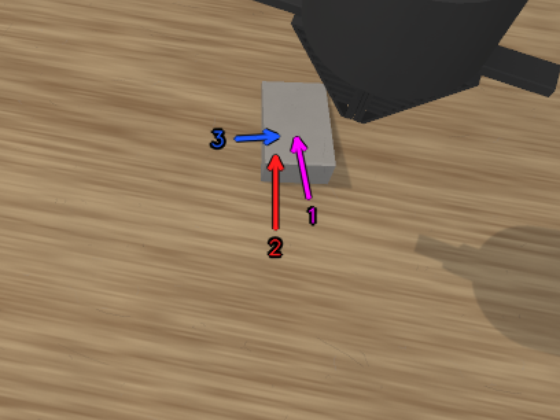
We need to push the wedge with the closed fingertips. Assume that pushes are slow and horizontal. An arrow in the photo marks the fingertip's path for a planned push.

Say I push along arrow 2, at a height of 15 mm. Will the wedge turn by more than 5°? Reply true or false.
true
